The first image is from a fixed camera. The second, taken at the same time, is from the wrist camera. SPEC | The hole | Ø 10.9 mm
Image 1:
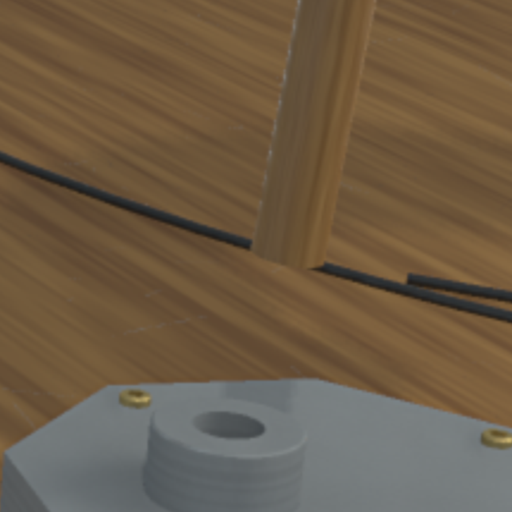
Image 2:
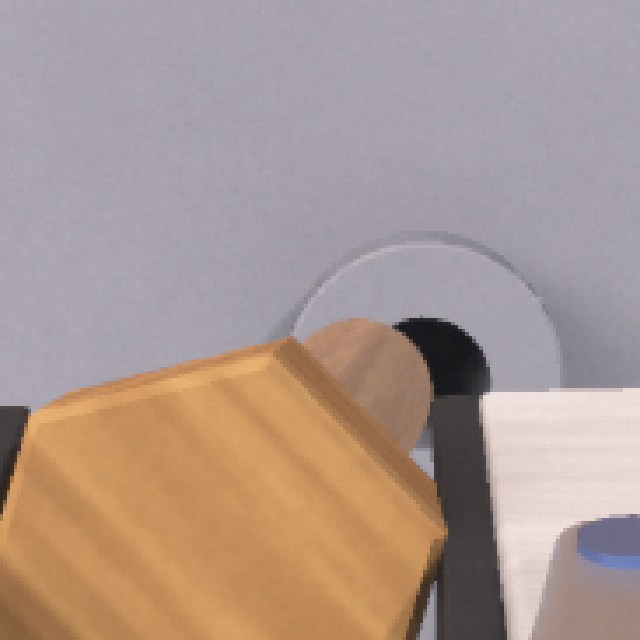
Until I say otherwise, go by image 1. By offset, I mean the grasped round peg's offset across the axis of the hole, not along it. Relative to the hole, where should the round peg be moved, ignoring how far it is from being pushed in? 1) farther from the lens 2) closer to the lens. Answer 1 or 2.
2

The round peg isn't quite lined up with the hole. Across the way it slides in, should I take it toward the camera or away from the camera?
toward

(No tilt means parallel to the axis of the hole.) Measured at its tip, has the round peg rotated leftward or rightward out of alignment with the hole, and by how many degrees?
Leftward, 4°

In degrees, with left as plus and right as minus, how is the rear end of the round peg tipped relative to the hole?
-4°

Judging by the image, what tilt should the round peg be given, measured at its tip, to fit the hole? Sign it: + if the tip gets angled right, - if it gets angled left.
4°

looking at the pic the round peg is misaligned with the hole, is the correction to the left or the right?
to the left

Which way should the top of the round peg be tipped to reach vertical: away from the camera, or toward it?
toward
